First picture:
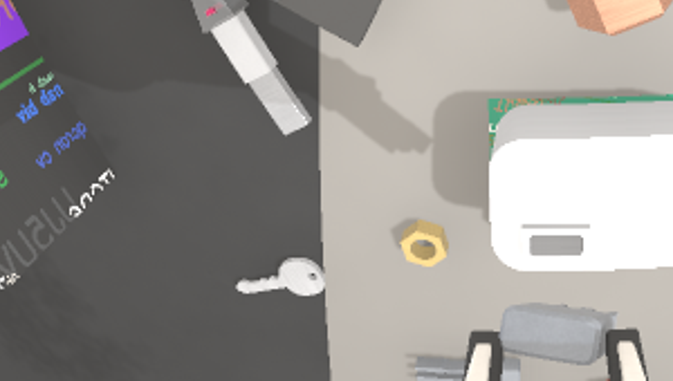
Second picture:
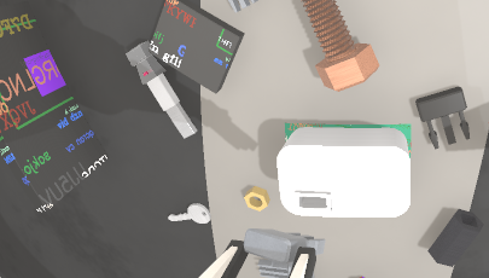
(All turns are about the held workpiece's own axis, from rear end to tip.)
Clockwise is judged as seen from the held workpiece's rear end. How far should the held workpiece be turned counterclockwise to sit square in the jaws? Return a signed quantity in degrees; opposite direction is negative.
10
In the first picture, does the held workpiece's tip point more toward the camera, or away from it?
Away
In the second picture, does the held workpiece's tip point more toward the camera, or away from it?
Away
